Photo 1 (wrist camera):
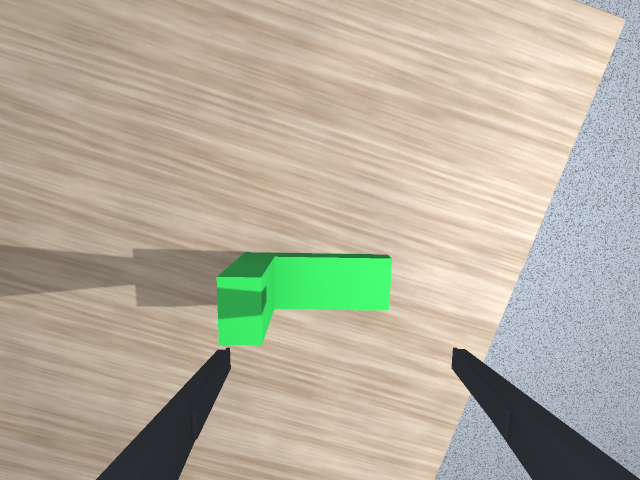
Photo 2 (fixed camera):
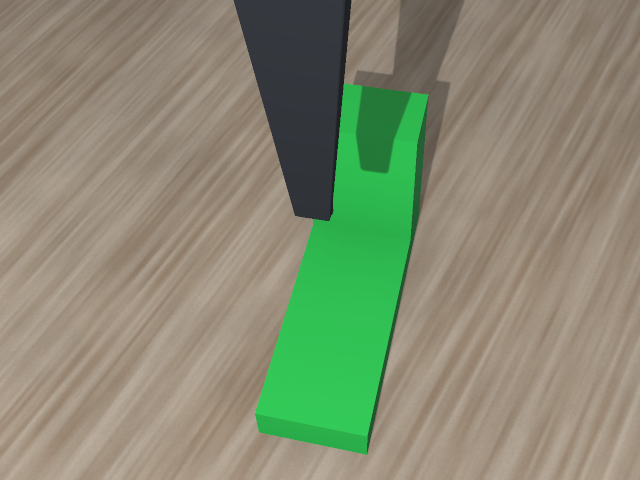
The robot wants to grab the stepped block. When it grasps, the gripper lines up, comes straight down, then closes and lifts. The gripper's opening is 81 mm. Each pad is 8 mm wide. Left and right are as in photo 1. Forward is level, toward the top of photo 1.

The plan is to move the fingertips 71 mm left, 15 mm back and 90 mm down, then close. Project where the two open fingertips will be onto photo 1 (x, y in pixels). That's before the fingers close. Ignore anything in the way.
(158, 308) and (283, 308)

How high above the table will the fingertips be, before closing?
35 mm

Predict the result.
It's held firmly, and lifts cleanly.
